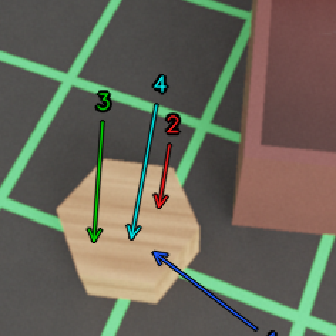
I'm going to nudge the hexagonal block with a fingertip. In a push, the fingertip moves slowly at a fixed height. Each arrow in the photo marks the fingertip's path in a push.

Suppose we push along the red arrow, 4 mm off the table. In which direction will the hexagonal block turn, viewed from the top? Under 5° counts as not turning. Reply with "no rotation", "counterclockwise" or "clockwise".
clockwise

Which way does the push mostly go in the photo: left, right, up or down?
down
